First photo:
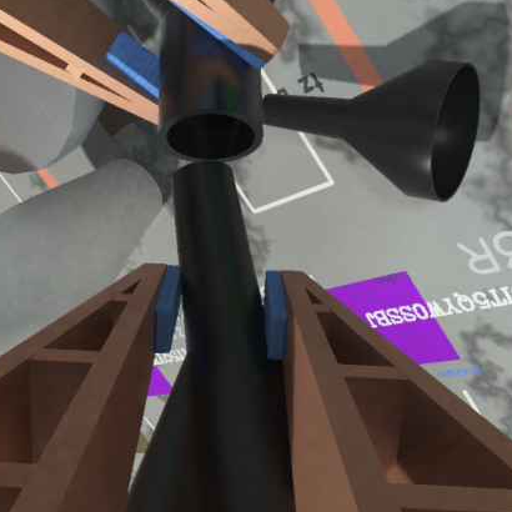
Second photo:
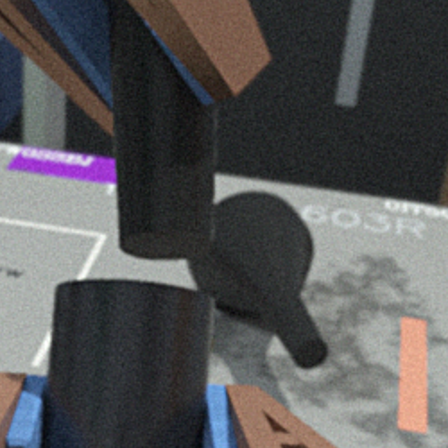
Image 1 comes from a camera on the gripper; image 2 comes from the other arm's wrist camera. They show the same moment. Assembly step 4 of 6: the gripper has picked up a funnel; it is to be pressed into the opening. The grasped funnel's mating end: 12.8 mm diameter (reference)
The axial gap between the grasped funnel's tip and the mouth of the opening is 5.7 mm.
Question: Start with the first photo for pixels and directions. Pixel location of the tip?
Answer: [202, 176]
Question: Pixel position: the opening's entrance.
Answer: [210, 138]
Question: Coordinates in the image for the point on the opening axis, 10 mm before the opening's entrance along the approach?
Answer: [211, 193]
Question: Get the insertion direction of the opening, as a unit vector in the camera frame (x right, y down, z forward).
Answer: [-0.01, -0.94, 0.35]
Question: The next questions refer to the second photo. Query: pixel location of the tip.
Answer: [165, 246]
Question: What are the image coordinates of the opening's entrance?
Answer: [134, 295]
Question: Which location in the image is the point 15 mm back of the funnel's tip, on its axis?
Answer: [164, 117]
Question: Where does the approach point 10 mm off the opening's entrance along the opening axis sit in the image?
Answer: [142, 205]
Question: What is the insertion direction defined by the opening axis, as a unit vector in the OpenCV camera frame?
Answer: [-0.08, 0.99, -0.10]
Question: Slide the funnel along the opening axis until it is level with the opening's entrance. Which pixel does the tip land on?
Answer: [161, 298]
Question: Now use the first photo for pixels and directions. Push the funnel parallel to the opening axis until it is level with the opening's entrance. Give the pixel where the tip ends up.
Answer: [201, 146]
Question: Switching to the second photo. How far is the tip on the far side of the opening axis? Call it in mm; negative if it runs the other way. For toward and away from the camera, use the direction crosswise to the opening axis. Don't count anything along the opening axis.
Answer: 0.1
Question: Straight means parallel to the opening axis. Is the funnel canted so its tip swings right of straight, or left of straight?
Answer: Right
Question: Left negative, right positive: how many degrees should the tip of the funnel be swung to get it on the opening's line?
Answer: -5°
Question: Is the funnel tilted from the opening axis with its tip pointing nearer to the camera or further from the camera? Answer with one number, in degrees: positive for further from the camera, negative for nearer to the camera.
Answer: -6
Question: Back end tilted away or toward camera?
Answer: away
